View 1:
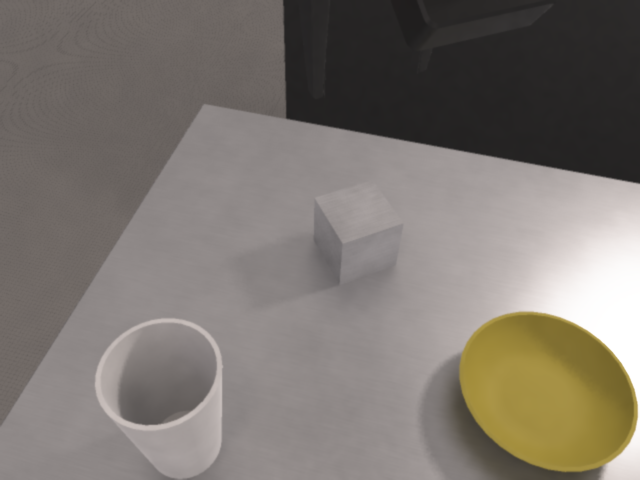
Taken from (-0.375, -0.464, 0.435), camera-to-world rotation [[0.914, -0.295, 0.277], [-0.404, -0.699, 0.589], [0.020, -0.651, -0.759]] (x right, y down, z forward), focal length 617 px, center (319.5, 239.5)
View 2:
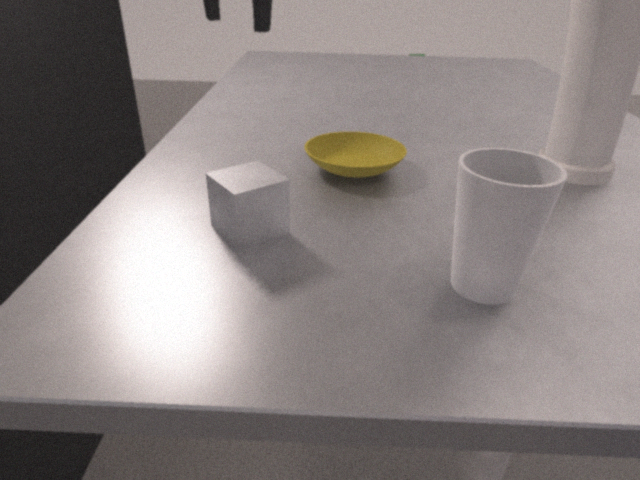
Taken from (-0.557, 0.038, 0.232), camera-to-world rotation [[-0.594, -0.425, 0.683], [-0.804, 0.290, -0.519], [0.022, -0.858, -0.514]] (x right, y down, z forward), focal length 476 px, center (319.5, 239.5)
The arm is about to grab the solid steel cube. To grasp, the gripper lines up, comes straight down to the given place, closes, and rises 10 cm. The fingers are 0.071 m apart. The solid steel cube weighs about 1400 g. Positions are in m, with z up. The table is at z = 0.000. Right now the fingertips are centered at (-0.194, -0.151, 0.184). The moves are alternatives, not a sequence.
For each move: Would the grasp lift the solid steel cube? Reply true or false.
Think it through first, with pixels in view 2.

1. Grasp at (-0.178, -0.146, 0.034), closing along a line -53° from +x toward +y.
Open fingertips: (217, 210) and (249, 180)
Their height above the table: 0.034 m
Way in: clear.
The fingers overlap it by 0.022 m from their tips.
They meet a corner or a slope.
That's too steep for friction to hold.
Answer: false

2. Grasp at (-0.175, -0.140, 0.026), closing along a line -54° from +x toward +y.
Open fingertips: (209, 218) and (243, 187)
Their height above the table: 0.026 m
Way in: clear.
The fingers overlap it by 0.030 m from their tips.
They meet a corner or a slope.
That's too steep for friction to hold.
Answer: false

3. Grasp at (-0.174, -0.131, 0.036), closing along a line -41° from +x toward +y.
Open fingertips: (208, 211) and (227, 179)
Their height above the table: 0.036 m
Way in: clear.
The fingers overlap it by 0.020 m from their tips.
They meet a corner or a slope.
That's too steep for friction to hold.
Answer: false

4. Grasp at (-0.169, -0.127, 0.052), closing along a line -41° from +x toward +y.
Open fingertips: (199, 193) and (220, 163)
Their height above the table: 0.052 m
Way in: clear.
The fingers overlap it by 0.004 m from their tips.
They meet a corner or a slope.
That's too steep for friction to hold.
Answer: false

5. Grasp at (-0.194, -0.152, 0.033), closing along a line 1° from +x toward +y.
Open fingertips: (230, 185) and (268, 213)
Their height above the table: 0.033 m
Way in: clear.
The fingers overlap it by 0.023 m from their tips.
Width at the pads: 0.055 m
Once gripped, the pads press on it head-on.
Weight: about 1400 g
Center of mass: (248, 203), 0.001 m horizontally from the middle of where it's gripped
The pads can hold that.
Answer: true

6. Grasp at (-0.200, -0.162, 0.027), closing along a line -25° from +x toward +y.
Open fingertips: (258, 188) and (264, 222)
Their height above the table: 0.027 m
Way in: a finger hits the solid steel cube at (259, 161).
Answer: false

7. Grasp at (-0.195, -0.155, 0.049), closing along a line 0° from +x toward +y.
Open fingertips: (232, 171) and (270, 197)
Their height above the table: 0.049 m
Way in: clear.
The fingers overlap it by 0.007 m from their tips.
Width at the pads: 0.055 m
Once gripped, the pads press on it head-on.
Weight: about 1400 g
Center of mass: (248, 203), 0.003 m horizontally from the middle of where it's gripped
The pads can hold that.
Answer: true

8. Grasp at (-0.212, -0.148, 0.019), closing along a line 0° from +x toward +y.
Open fingertips: (236, 206) and (275, 237)
Their height above the table: 0.019 m
Way in: a finger hits the solid steel cube at (238, 170).
Answer: false
